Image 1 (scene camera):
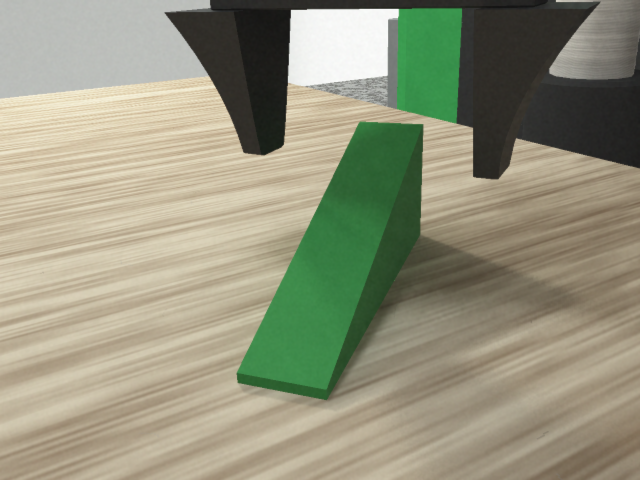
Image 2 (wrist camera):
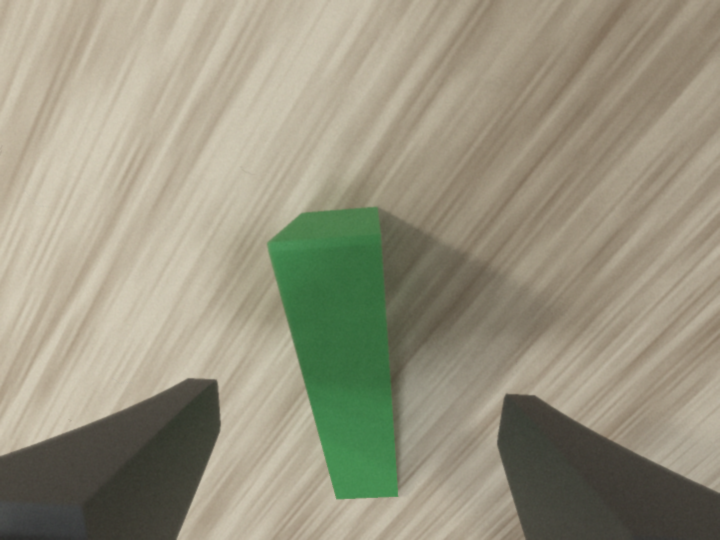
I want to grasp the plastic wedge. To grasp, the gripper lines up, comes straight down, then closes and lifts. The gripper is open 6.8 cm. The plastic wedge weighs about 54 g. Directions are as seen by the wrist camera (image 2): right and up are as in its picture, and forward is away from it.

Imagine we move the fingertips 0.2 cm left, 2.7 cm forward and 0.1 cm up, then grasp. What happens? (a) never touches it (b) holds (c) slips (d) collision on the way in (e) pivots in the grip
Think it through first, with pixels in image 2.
Open fingertips: [244, 372] and [462, 382]
Their height above the table: 1.4 cm
Way in: clear.
The fingers overlap it by 1.4 cm from their tips.
Width at the pads: 2.5 cm
Once gripped, the pads press on it head-on.
Weight: about 54 g
Center of mass: [348, 344], 1.2 cm horizontally from the middle of where it's gripped
The pads can hold that.
Answer: b

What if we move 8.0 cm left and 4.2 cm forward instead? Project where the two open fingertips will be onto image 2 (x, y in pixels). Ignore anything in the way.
[32, 363] and [226, 372]

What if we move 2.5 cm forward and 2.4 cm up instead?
[248, 297] and [471, 308]

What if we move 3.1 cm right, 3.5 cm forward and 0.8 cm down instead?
[350, 391] and [558, 402]

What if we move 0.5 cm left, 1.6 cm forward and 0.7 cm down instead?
[220, 409] and [460, 421]
